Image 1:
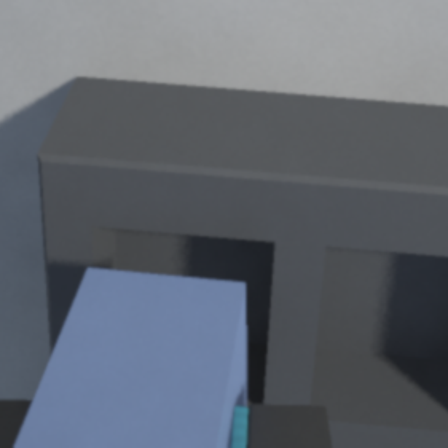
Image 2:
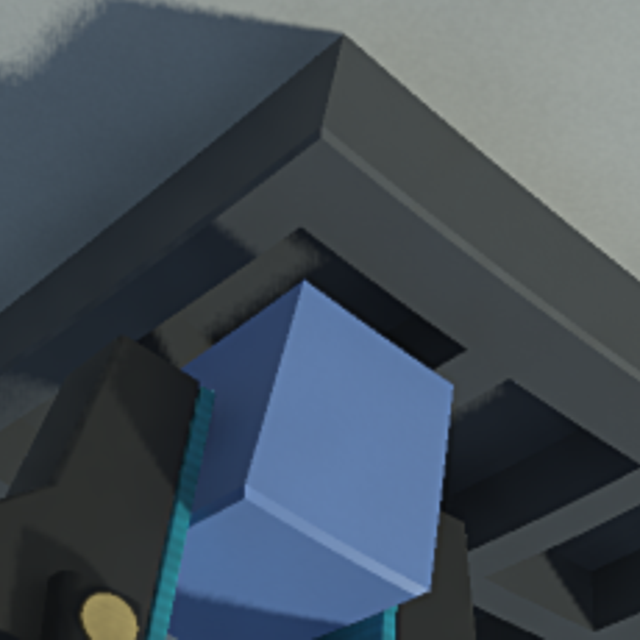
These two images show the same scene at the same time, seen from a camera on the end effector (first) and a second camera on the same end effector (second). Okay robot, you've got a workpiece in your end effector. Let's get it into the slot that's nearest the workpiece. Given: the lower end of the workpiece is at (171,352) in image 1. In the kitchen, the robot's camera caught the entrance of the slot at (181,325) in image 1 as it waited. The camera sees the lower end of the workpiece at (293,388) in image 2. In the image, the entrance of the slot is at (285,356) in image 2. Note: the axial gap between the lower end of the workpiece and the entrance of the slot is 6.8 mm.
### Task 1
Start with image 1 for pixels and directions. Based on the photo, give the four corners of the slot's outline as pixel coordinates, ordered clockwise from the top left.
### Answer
(91,226), (275,241), (263,415), (98,400)
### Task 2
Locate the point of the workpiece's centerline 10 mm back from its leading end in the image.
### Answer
(151,428)
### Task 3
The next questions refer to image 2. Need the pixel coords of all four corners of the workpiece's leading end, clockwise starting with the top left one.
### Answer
(155,390), (306,282), (444,380), (283,475)
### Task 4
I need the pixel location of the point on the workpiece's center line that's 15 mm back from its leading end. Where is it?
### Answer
(264,496)
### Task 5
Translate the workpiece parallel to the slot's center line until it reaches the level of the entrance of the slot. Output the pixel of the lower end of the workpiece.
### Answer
(302,343)
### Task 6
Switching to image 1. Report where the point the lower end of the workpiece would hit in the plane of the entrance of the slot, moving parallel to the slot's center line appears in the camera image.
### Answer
(180,308)
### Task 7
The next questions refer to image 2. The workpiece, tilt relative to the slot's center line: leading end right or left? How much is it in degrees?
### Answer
3 degrees right
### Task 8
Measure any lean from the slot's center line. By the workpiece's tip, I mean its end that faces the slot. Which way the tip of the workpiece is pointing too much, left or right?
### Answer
It points too much to the right.
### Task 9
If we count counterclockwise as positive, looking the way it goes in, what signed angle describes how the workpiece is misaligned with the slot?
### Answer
2°
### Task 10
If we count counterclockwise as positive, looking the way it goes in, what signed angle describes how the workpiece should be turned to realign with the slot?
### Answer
-2°
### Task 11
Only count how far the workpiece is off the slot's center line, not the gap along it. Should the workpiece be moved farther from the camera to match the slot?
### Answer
Yes
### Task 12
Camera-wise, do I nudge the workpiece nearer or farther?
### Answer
farther
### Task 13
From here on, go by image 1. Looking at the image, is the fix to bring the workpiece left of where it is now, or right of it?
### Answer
The fix is to bring it right.
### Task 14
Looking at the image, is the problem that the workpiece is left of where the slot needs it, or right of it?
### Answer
It's left of it.
